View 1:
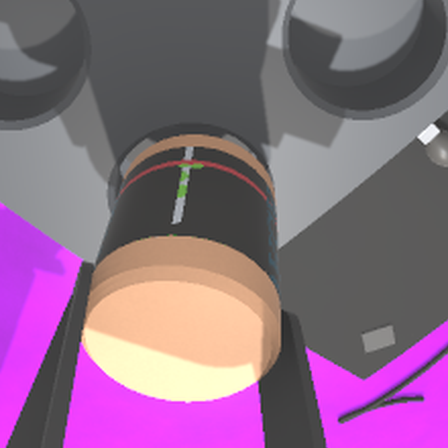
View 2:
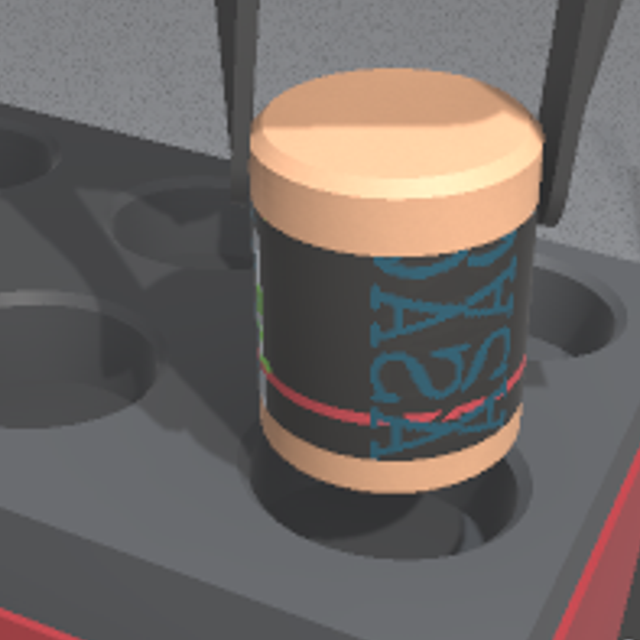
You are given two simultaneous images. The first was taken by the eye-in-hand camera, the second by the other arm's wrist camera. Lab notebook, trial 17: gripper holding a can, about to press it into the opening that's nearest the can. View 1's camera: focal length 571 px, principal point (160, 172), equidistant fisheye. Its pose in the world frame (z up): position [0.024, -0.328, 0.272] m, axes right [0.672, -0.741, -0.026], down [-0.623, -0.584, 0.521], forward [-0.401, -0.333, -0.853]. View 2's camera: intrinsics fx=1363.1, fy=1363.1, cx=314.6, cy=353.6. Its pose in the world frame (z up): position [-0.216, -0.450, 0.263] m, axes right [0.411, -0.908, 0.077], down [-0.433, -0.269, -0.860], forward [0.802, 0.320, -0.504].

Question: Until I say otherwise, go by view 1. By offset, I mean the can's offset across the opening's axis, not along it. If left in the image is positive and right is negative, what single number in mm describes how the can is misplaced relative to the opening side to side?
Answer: -2 mm

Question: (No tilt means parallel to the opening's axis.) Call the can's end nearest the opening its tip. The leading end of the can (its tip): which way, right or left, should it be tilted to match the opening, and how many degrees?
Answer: Left, 6°

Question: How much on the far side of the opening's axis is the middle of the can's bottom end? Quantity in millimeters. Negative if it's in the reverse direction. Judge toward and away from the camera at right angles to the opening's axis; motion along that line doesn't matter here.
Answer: -4

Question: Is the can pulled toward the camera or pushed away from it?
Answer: pulled
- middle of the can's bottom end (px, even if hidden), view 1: (198, 198)
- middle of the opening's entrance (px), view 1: (191, 198)
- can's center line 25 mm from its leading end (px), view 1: (189, 258)
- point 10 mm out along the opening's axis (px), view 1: (191, 218)
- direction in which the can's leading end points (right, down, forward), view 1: [0.13, -0.54, 0.83]
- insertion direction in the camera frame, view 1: [0.03, -0.52, 0.85]
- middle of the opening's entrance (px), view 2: (384, 465)
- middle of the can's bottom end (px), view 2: (389, 420)
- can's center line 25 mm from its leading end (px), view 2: (392, 289)
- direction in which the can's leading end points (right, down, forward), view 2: [0.02, 0.83, 0.55]
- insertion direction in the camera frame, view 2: [-0.08, 0.86, 0.50]
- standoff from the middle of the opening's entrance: 6 mm
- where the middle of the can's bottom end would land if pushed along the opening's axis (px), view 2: (385, 450)
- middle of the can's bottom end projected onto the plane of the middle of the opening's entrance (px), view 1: (197, 186)

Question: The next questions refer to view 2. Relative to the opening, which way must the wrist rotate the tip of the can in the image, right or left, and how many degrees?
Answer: Left, 5 degrees

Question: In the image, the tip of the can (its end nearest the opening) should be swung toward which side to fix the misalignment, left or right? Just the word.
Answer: left

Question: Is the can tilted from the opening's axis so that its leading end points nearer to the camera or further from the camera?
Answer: further

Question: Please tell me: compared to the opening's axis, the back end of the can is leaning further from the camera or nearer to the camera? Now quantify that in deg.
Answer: nearer, 4°
